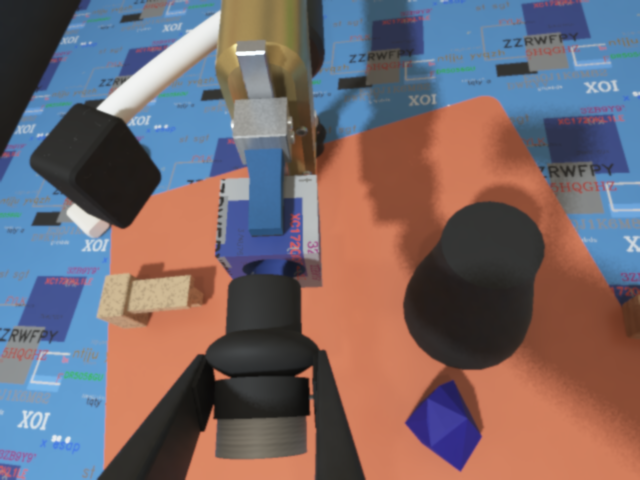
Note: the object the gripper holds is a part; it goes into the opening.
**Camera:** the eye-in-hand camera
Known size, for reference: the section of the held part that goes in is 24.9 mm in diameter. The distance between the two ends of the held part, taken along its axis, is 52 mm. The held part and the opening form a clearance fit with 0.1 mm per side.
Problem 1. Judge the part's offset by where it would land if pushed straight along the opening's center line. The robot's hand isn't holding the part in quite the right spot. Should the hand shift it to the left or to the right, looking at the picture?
It should shift it to the right.
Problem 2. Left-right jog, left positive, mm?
-3 mm
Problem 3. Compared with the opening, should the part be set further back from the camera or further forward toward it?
Further back
